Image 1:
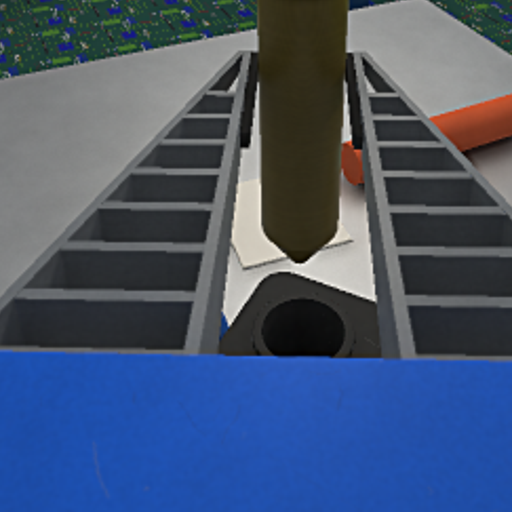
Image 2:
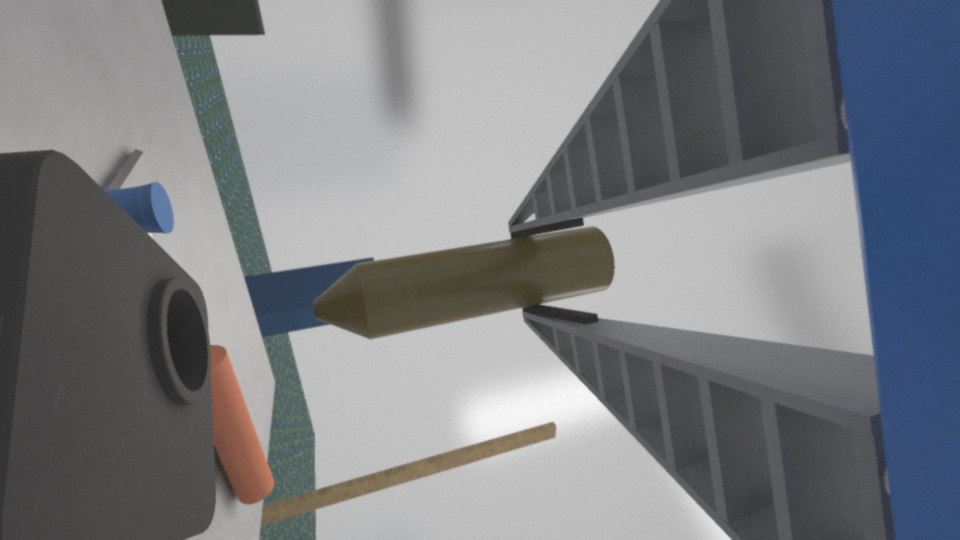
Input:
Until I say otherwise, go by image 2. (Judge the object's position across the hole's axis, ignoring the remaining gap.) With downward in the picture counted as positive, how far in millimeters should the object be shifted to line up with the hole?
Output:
+1.8 mm

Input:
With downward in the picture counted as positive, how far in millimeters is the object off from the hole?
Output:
-1.8 mm
